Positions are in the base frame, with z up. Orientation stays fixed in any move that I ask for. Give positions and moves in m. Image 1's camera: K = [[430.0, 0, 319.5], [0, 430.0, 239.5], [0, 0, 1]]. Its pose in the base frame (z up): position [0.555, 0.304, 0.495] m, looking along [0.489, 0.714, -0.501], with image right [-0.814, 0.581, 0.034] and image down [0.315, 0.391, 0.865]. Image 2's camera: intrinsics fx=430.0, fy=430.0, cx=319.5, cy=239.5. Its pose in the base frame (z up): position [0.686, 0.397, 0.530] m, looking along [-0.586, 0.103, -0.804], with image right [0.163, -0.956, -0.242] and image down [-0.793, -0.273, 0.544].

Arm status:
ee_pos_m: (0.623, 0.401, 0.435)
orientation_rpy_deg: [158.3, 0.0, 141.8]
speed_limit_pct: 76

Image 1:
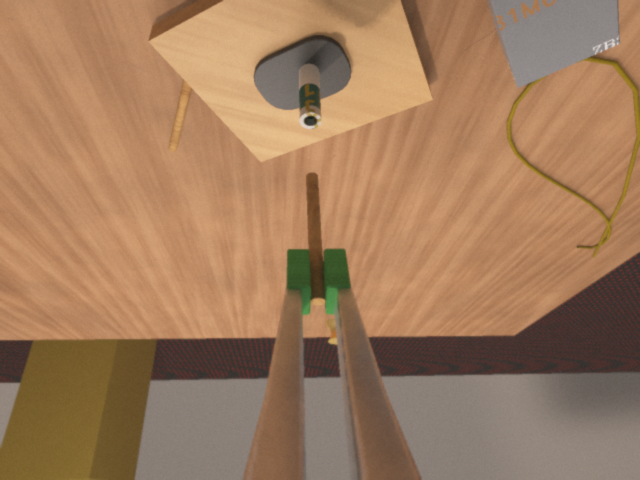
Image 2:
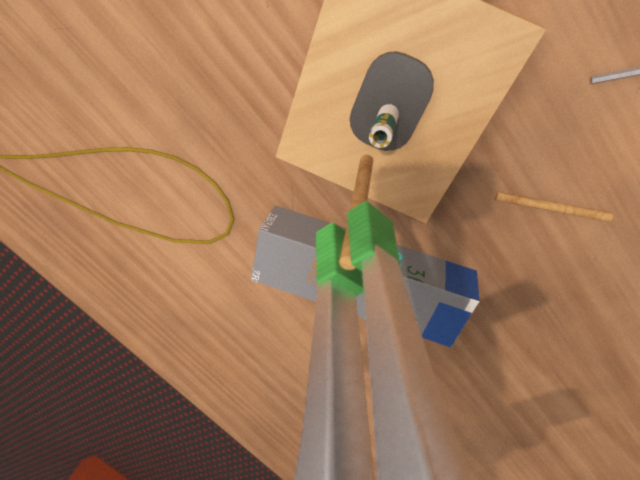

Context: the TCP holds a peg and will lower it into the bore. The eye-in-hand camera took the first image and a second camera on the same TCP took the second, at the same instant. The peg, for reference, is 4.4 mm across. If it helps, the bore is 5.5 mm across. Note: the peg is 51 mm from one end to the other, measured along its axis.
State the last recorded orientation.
[158.3, 0.0, 141.8]
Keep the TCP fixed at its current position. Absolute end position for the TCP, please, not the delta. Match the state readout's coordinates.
(0.623, 0.401, 0.435)
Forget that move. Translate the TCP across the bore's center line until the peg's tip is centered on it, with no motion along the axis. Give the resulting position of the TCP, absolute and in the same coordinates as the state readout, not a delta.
(0.622, 0.400, 0.435)
